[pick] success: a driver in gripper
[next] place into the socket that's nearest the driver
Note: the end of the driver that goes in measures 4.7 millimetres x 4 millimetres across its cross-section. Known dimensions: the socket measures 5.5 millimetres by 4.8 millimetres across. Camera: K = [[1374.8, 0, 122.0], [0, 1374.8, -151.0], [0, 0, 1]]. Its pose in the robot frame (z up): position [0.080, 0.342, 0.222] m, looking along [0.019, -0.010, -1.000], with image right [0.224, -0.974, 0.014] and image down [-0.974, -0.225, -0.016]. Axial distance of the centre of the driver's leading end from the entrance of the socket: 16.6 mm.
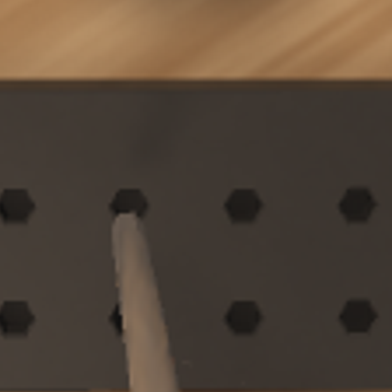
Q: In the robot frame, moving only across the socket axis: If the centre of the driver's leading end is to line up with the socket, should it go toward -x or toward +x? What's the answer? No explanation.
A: -x
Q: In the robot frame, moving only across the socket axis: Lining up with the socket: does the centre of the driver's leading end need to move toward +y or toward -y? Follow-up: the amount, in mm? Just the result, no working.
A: -y, 1 mm
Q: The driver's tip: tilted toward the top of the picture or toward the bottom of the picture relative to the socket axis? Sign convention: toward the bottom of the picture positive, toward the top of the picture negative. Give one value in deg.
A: 0
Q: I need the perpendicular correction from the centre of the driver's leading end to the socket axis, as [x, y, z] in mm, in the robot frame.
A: [-1.1, -0.9, 0.0]
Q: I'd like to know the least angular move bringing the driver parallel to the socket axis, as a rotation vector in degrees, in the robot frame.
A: [-1, 0, 0]
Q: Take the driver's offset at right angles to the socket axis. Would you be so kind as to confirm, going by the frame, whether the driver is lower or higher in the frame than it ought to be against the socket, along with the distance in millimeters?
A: Higher, 1 mm
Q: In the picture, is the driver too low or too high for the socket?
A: It's too high in the picture.
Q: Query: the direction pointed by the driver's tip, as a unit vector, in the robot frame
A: [0.00, 0.03, -1.00]
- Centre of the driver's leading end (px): [127, 227]
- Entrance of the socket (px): [129, 207]
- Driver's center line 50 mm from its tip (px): [148, 351]
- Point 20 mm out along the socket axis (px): [132, 242]
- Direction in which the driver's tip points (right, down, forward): [-0.04, 0.01, 1.00]
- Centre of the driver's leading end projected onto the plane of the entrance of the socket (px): [125, 199]
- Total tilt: 2°
